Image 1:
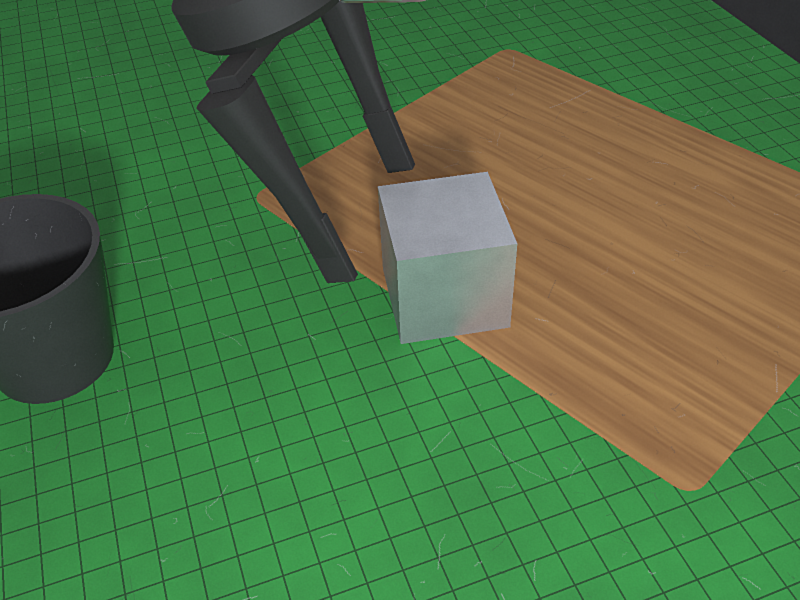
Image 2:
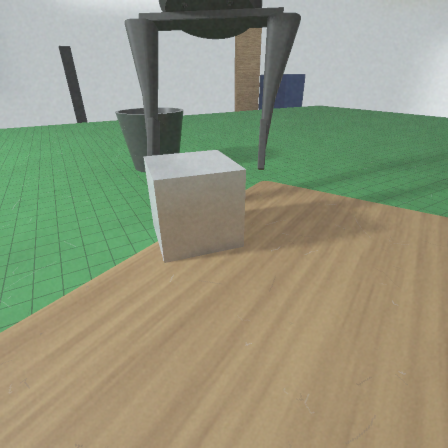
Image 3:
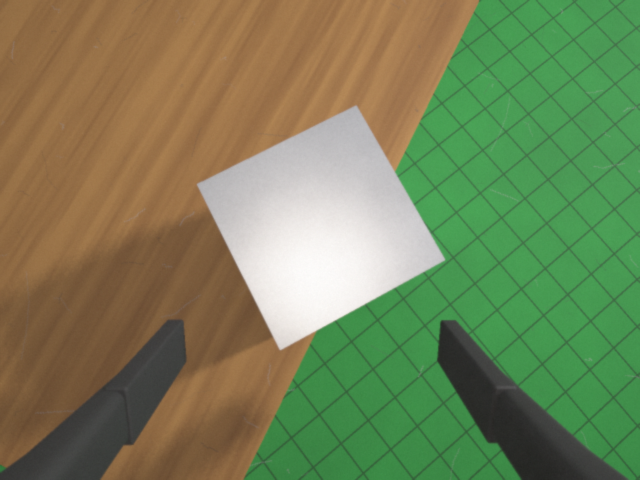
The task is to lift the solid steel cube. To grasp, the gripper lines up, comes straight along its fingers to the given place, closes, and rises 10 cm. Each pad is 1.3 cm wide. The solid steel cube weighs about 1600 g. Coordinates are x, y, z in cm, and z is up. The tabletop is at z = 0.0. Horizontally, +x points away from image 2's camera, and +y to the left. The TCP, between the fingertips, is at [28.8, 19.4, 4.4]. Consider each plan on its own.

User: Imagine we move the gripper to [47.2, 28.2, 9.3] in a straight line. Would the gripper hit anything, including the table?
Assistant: Yes

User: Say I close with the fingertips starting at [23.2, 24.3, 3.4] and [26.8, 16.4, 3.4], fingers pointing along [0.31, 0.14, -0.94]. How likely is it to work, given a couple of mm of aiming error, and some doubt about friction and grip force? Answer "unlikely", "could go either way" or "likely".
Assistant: could go either way

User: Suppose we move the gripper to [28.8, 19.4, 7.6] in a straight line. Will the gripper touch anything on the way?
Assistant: No.

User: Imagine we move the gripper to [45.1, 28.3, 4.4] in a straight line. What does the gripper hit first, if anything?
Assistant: The cup
